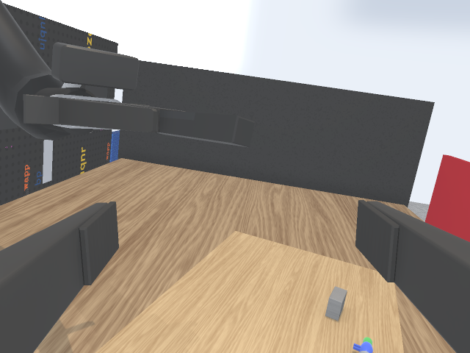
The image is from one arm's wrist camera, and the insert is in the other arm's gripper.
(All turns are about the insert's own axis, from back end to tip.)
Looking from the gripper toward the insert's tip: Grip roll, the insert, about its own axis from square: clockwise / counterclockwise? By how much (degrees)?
Counterclockwise, 10 deg

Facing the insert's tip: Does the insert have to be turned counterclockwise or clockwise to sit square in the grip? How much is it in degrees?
Counterclockwise, 10 deg

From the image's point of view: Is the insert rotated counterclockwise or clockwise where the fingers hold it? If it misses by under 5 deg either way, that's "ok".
Clockwise

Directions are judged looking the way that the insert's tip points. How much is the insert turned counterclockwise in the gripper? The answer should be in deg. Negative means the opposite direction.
10
